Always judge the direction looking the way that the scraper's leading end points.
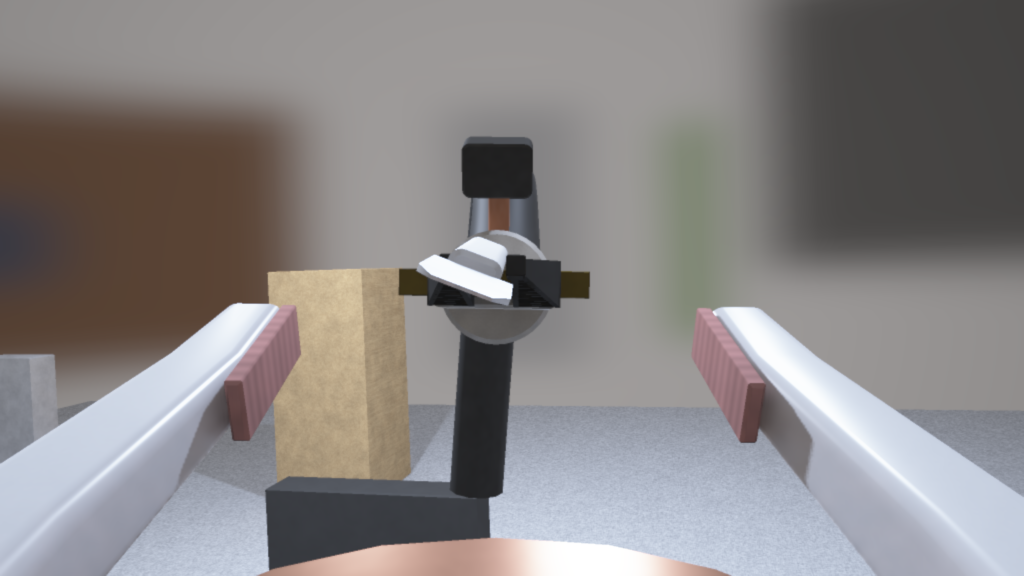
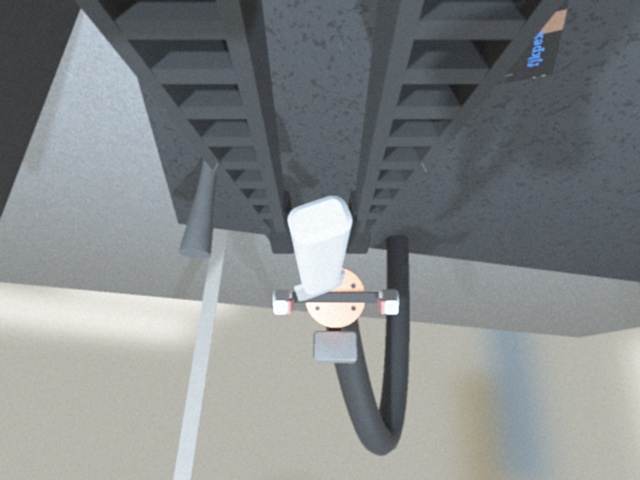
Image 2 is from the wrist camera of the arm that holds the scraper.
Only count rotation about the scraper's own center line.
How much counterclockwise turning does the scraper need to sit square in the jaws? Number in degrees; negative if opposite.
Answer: -20.1
